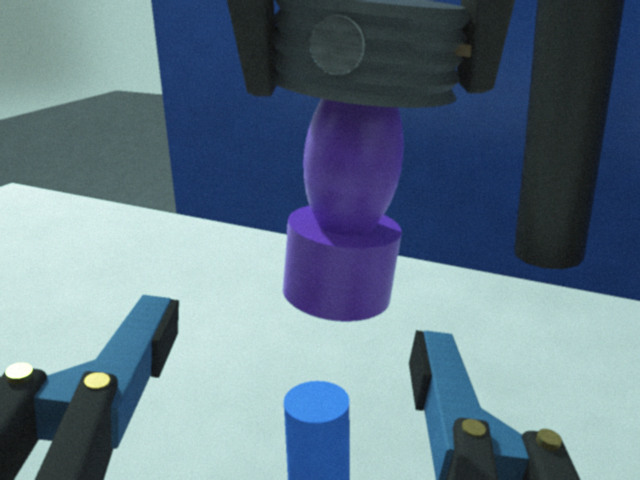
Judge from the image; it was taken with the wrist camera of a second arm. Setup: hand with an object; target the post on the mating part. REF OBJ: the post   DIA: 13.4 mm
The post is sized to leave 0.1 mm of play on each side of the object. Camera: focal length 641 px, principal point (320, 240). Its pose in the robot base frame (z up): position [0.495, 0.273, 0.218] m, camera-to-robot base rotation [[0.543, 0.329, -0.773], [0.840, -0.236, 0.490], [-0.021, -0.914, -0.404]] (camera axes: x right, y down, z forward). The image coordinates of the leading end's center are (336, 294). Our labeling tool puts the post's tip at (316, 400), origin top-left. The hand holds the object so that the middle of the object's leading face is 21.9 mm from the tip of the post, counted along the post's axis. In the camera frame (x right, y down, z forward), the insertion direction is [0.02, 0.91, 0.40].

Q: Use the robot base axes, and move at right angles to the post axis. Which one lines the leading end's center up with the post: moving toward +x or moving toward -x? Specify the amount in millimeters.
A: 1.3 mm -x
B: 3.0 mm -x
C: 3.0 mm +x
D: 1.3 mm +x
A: D
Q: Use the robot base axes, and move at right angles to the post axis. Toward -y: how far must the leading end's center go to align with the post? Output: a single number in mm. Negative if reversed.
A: +6.0
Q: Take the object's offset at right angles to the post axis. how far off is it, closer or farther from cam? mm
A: farther, 4.3 mm
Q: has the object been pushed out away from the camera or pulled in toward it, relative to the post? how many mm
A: pushed out away from the camera, 4.3 mm
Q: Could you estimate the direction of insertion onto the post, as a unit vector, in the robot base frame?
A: [0.00, 0.00, -1.00]
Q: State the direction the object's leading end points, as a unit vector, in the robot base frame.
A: [-0.06, -0.10, -0.99]
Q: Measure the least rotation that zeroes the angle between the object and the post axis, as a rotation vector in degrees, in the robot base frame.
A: [6, -4, 0]
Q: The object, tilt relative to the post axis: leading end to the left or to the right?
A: Left
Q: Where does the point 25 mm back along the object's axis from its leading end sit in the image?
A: (351, 171)
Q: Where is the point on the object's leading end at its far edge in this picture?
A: (334, 270)
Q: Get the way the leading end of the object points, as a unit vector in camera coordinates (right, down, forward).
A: [-0.10, 0.91, 0.40]
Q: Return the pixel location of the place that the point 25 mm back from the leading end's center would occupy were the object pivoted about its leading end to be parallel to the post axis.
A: (334, 170)
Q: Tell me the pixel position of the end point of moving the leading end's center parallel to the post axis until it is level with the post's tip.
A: (337, 387)
